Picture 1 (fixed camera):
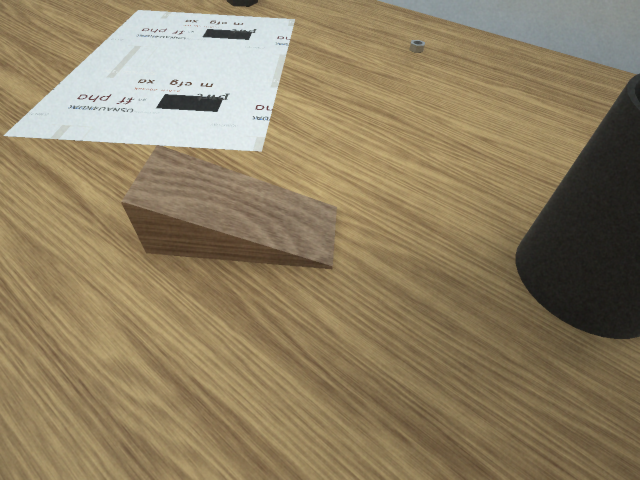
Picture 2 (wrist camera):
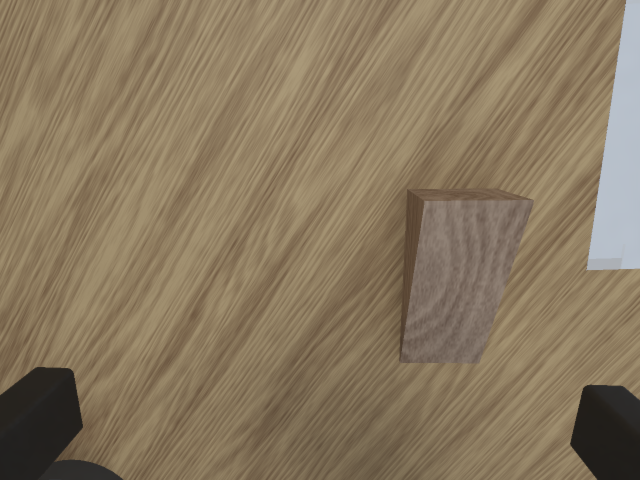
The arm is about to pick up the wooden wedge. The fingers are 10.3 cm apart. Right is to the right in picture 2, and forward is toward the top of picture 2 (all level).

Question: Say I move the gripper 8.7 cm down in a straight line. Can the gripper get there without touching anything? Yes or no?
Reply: Yes
